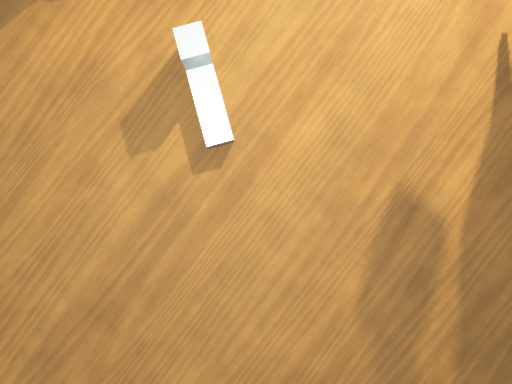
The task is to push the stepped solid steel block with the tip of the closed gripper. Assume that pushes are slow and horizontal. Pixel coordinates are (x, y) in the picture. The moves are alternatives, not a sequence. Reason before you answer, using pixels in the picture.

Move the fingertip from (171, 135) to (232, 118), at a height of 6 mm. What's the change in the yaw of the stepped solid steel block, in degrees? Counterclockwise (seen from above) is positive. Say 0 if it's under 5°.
Center of mass: (201, 74)
Looking along the push, its line passes 47 mm right of the center of mass.
Pushing on the right turns it counterclockwise.
Answer: 32

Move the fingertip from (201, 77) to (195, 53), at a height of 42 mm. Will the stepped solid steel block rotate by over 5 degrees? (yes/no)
Center of mass: (201, 74)
The line of the push goes through the center of mass.
That leaves almost no lever to turn it.
Answer: no
